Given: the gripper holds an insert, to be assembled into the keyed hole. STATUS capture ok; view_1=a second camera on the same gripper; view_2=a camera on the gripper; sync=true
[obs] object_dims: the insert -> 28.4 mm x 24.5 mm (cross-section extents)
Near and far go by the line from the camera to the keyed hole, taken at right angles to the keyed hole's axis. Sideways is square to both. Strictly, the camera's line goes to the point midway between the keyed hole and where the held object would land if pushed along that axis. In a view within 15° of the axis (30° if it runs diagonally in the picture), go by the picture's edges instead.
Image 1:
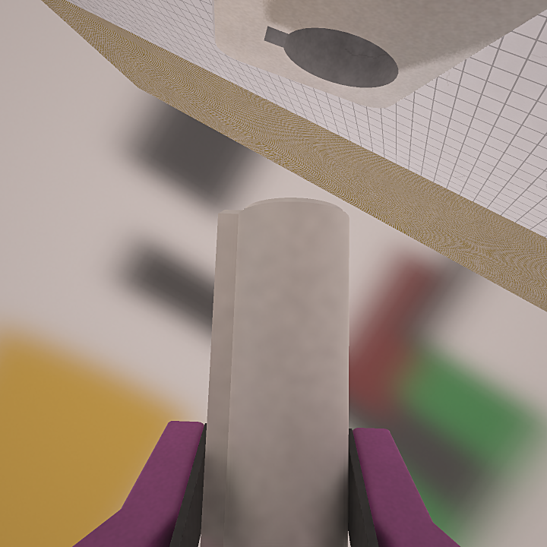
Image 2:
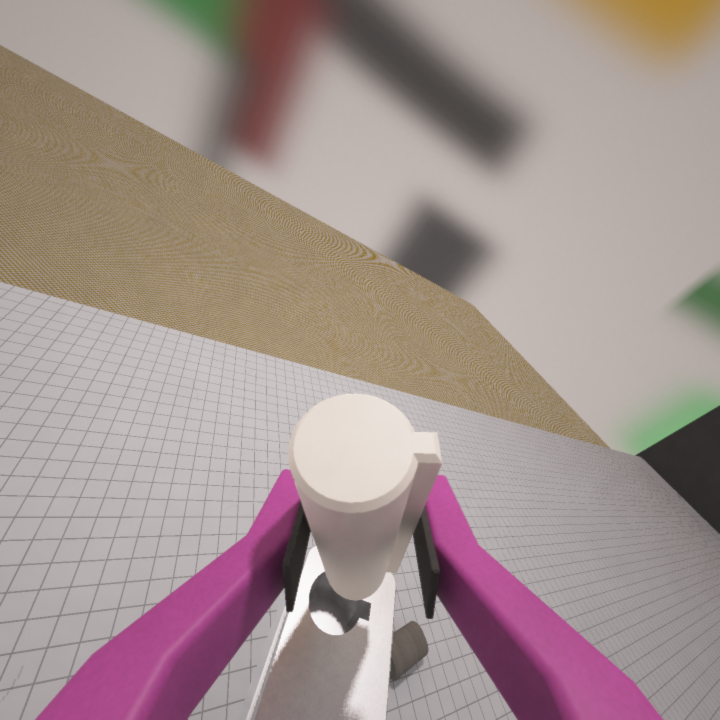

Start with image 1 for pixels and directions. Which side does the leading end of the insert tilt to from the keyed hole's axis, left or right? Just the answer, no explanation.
Left

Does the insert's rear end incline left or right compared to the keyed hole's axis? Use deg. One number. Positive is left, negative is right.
-14.6

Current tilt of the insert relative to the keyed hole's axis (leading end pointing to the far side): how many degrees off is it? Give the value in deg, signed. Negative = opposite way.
15.0

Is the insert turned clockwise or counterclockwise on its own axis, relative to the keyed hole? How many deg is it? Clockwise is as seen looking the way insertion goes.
Counterclockwise, 10.9°

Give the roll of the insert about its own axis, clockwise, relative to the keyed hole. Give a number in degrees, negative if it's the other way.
-10.9

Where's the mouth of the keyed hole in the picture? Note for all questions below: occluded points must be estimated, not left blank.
x=339, y=61

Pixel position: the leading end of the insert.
x=293, y=214

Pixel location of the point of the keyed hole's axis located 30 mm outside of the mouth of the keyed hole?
x=298, y=198

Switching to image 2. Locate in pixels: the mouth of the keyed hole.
x=335, y=599

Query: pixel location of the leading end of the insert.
x=355, y=562

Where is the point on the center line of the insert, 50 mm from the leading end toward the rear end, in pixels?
x=355, y=519

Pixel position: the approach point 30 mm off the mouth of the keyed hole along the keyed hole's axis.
x=353, y=566

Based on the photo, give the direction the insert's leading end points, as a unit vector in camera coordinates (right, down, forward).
[-0.01, 0.71, 0.70]

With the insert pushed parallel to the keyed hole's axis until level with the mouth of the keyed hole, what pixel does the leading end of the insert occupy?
x=336, y=599

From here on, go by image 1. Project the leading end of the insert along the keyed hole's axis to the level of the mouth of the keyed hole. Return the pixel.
x=338, y=61

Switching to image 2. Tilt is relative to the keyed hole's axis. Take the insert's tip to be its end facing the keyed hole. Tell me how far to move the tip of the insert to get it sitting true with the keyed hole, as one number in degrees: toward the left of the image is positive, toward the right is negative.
6.5°

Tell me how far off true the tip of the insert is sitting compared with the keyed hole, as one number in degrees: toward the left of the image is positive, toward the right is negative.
-6.5°
